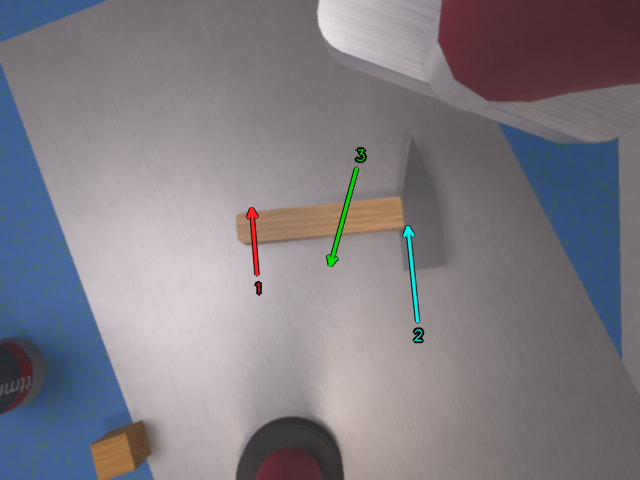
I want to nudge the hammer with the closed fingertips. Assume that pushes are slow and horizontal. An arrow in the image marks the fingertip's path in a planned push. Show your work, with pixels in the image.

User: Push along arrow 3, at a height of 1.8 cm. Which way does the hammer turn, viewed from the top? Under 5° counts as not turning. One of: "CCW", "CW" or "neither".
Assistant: Center of mass: (410, 216)
Path: (356, 168) to (330, 265)
Looking along the push, its line passes 5.8 cm right of the center of mass.
Pushing on the right turns it counterclockwise.
Answer: CCW
